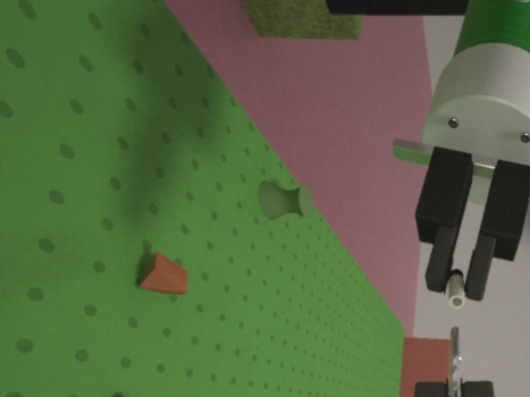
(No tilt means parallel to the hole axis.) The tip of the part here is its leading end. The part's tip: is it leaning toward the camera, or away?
away

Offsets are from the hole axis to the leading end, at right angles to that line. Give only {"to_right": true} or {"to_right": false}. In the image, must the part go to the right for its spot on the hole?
{"to_right": true}

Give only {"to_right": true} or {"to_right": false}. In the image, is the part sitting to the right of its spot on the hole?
{"to_right": false}
